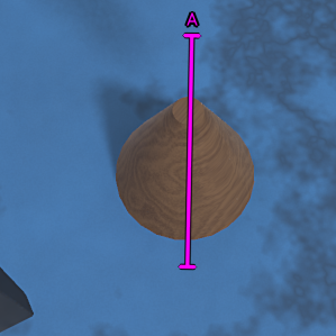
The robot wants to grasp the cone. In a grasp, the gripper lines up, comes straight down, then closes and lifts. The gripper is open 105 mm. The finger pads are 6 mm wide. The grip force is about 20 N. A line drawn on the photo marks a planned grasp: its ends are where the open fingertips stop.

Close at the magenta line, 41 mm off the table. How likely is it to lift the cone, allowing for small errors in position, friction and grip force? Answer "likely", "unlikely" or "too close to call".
likely
